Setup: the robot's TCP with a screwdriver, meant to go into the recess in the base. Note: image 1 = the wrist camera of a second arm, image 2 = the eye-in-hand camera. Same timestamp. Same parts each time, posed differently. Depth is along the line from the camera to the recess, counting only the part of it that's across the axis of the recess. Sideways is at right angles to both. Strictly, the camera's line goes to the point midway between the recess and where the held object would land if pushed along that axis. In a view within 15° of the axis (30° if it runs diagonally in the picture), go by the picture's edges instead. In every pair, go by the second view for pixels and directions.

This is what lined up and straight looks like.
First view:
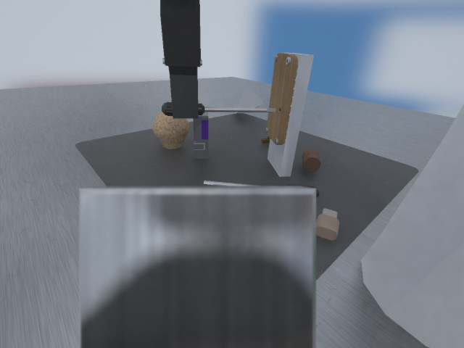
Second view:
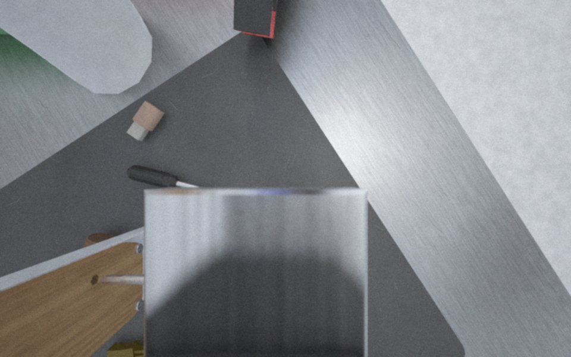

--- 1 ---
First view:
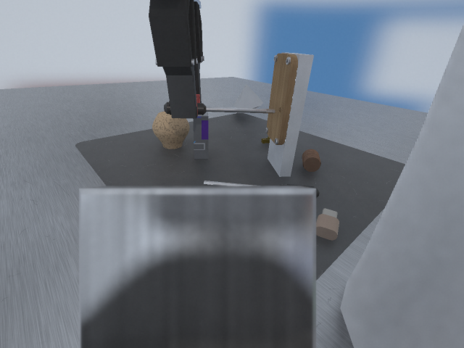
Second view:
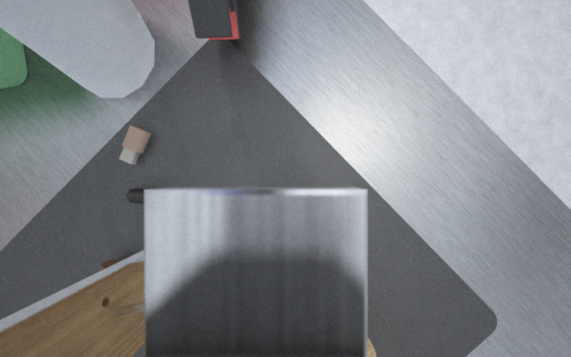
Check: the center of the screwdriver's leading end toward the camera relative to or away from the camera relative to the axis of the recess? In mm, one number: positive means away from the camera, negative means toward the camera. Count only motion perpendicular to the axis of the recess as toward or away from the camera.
5.9

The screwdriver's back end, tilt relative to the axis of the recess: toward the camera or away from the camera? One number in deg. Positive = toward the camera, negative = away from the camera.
2.3

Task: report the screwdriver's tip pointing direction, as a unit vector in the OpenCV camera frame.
[-0.97, 0.22, 0.07]

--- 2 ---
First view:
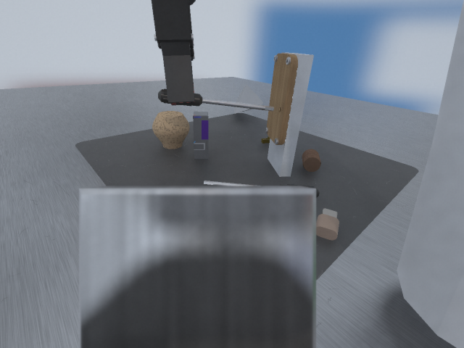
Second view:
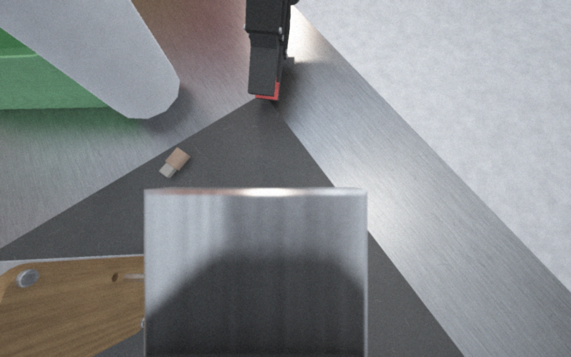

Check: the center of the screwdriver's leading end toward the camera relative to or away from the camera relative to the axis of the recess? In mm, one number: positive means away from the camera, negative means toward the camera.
-1.2

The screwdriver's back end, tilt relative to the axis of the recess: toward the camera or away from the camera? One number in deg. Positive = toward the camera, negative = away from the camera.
5.8

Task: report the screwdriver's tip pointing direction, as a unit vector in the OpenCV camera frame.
[-0.99, 0.06, 0.16]
